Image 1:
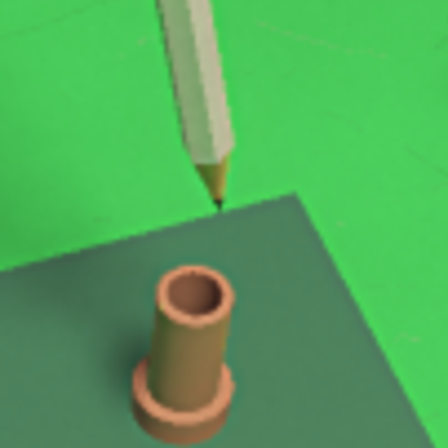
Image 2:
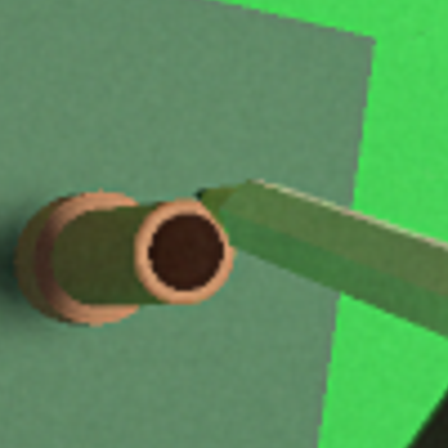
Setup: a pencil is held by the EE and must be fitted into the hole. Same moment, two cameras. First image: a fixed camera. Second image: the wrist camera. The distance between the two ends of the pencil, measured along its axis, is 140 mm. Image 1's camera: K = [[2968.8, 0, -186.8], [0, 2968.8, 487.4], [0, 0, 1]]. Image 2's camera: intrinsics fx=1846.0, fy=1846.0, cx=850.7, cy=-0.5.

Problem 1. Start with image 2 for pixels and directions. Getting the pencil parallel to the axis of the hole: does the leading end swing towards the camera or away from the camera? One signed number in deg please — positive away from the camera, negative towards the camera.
-5
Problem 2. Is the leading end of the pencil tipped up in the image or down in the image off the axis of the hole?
up
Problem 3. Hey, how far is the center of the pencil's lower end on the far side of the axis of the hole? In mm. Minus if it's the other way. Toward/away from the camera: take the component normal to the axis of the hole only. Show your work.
Image 2: leading end at (198, 193), hole at (186, 251)
Image 1: leading end at (219, 208), hole at (194, 293)
Let g be the gap along the axis, d the offset away from image 2's camera, and s the offset downward in image 2
s ≈ -6.0 mm
In image 2 it looks 1.3 mm out along the axis: 0.42 g + 0.91 d + 0.03 s = 1.3
In image 1 it looks 12.9 mm out along the axis: 0.63 g - 0.59 d - 0.51 s = 12.9
Solving: g = 12.0 mm, d = -3.9 mm
Answer: -3.9
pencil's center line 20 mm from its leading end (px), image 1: (204, 122)
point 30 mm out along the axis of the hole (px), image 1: (213, 161)
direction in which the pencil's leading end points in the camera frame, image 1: [0.22, 0.53, 0.82]
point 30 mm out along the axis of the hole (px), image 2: (325, 242)
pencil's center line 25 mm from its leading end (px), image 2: (300, 232)
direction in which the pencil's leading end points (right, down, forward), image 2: [-0.65, -0.06, 0.76]
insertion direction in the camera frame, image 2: [-0.70, 0.12, 0.70]
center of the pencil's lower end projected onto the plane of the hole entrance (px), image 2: (147, 199)
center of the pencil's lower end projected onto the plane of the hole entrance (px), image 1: (212, 259)
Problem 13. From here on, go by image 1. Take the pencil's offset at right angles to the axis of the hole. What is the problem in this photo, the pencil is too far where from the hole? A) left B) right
B
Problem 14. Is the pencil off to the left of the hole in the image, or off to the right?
It's off to the right.
